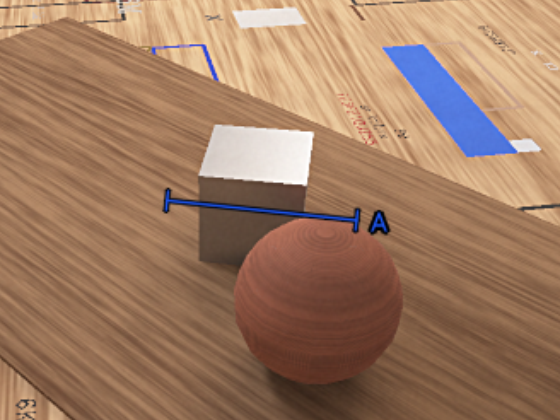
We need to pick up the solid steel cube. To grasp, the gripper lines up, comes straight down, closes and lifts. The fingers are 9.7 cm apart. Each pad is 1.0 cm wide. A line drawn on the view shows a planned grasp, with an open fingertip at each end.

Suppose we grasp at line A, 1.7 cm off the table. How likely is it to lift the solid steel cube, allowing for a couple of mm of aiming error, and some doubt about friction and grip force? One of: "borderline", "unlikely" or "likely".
likely
